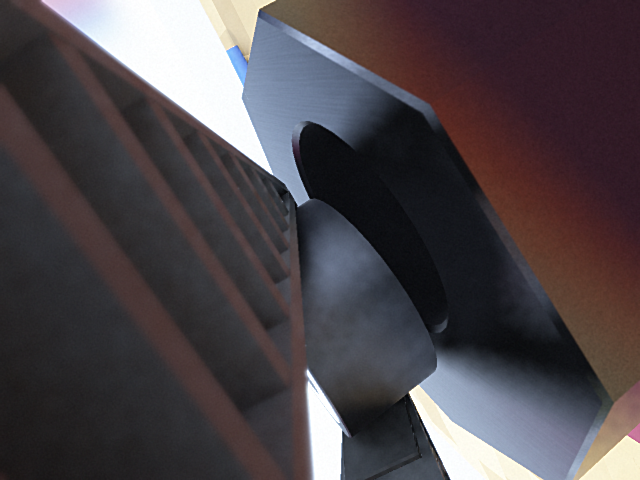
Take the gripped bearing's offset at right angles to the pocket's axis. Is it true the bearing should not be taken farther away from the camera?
Yes
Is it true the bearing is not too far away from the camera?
No
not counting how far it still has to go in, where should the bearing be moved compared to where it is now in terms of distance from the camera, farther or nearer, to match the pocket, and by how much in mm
nearer, 13.9 mm
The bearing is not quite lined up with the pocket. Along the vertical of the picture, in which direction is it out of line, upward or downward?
Downward
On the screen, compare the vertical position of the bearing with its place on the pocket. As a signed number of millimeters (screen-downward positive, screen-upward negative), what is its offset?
+10.0 mm
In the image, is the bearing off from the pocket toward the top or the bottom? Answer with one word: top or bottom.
bottom
